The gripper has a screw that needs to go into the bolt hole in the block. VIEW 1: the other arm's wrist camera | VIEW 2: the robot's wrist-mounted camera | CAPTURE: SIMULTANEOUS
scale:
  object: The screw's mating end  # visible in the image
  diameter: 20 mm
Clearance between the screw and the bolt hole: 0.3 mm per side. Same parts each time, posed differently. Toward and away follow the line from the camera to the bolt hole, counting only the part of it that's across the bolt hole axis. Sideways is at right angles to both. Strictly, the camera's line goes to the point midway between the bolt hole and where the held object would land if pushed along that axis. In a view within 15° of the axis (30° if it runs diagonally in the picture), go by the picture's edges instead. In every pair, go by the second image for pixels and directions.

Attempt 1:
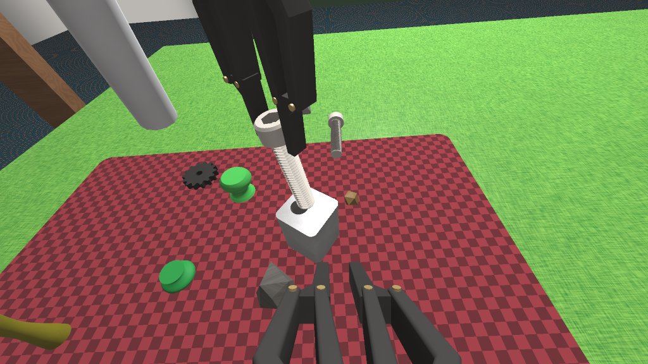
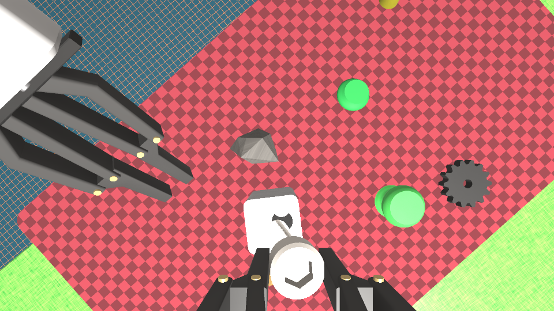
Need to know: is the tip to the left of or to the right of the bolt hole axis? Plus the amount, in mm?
4.7 mm left
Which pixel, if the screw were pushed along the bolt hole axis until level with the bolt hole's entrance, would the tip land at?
(277, 228)

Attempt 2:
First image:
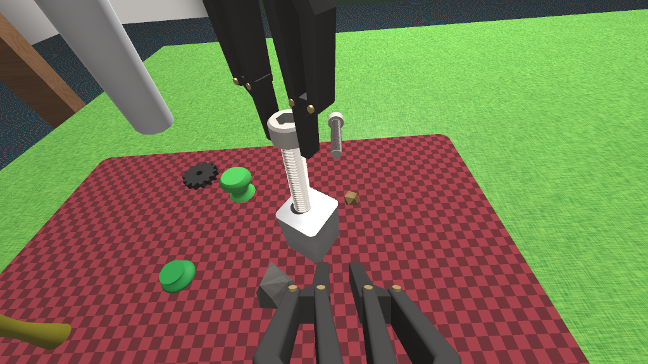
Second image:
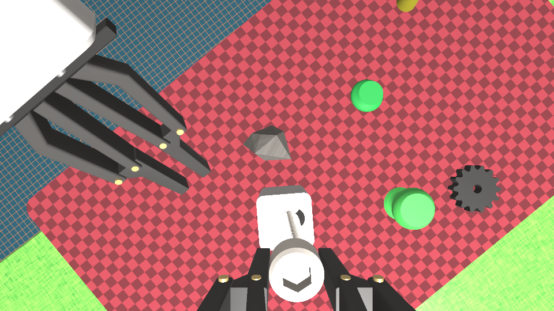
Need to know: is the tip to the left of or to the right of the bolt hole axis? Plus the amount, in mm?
5.6 mm left
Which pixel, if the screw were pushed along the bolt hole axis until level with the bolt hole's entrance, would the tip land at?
(288, 219)

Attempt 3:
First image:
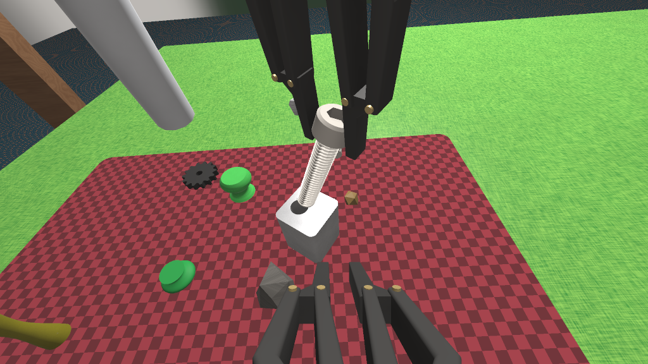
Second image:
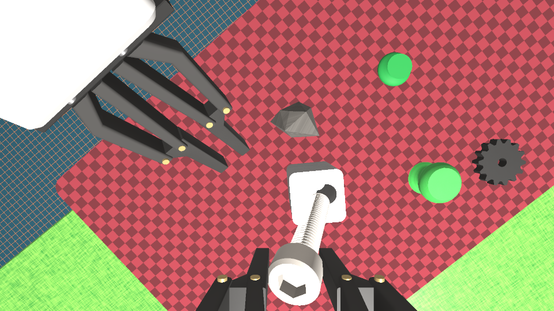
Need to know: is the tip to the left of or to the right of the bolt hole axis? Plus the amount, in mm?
9.6 mm left
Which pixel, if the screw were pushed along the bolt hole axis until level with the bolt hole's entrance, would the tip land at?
(316, 197)

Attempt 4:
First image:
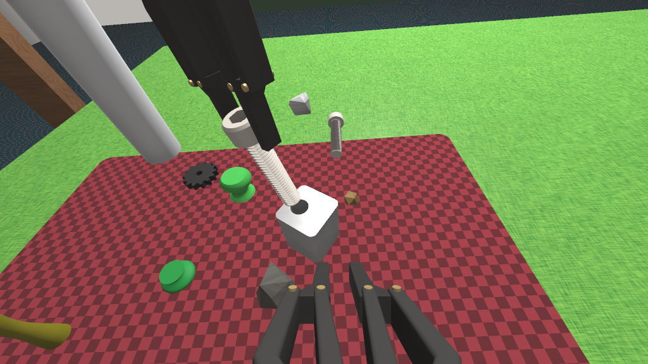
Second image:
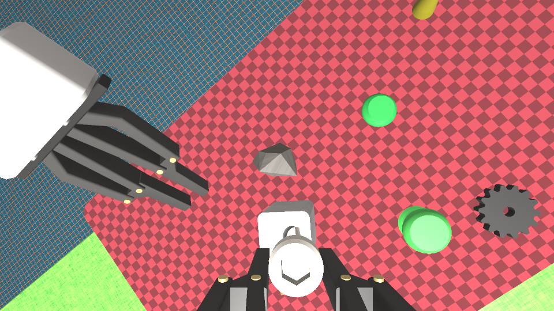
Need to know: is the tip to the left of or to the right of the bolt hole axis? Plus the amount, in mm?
3.7 mm right
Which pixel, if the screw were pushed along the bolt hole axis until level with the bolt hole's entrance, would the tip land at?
(298, 233)
